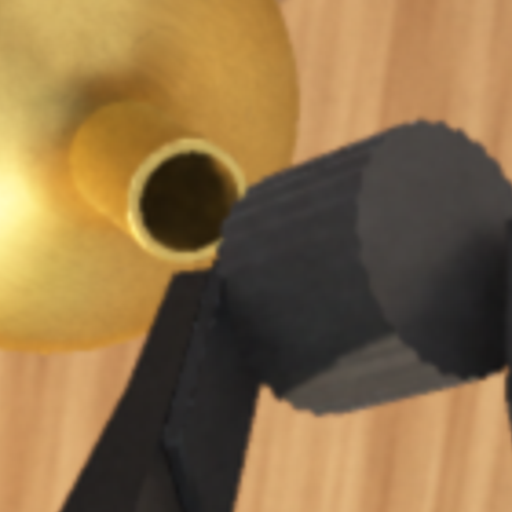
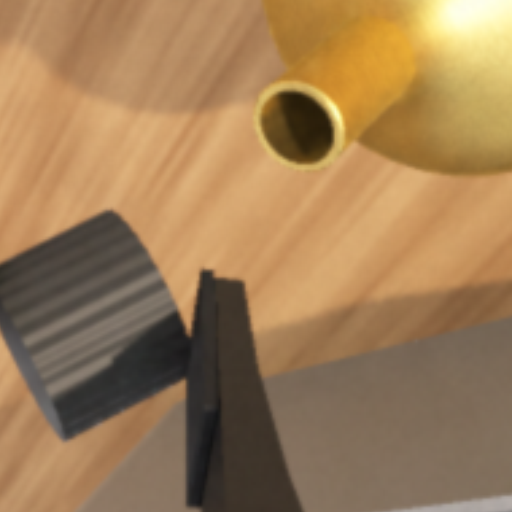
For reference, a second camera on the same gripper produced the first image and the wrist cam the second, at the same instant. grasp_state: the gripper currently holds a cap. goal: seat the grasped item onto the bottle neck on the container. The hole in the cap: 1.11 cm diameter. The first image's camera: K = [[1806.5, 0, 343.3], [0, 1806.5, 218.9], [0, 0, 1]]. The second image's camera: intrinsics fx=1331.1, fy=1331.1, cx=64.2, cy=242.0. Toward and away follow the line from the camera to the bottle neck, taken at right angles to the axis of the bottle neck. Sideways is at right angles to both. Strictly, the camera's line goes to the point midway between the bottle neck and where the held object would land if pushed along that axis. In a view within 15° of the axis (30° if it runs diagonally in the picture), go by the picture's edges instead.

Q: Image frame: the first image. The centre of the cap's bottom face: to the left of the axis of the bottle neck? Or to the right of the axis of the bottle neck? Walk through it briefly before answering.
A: Leading end at (310, 293), bottle neck at (189, 202)
Gap along the axis ≈ 30.2 mm
Pushed straight on, it lands at (169, 192)
Its miss has a component of 19.7 px left
Scale that way ≈ 12.14 px/mm
Offset = 19.7 / 12.14 = 1.6 mm
=> left
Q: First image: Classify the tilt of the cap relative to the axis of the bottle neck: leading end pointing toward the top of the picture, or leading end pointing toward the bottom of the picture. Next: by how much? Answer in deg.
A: down, 24°
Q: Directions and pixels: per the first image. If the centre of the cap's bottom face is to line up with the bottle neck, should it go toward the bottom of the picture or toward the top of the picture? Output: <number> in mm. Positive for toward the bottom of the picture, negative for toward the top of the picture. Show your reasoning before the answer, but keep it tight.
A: Leading end at (310, 293), bottle neck at (189, 202)
Gap along the axis ≈ 30.2 mm
Pushed straight on, it lands at (169, 192)
Its miss has a component of 11.1 px toward the top of the picture
Scale that way ≈ 12.29 px/mm
Offset = 11.1 / 12.29 = 0.9 mm
=> 0.9
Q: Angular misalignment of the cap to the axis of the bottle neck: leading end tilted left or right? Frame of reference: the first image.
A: left
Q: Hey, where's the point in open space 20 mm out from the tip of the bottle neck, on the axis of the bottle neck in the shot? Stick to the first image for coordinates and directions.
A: (278, 264)
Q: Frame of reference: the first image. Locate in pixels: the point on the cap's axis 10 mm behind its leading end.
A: (423, 257)
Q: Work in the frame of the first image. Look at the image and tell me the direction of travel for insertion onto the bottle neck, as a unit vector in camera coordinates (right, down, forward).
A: [-0.39, -0.23, 0.89]
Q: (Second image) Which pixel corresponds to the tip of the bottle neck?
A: (296, 127)
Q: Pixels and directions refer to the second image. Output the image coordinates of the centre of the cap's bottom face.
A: (149, 292)
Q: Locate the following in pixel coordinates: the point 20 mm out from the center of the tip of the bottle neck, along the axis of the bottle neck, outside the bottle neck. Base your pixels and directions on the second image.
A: (196, 219)
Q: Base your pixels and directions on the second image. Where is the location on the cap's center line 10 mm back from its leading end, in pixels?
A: (46, 345)
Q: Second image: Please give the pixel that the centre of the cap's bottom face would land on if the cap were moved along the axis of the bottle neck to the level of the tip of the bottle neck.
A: (306, 142)
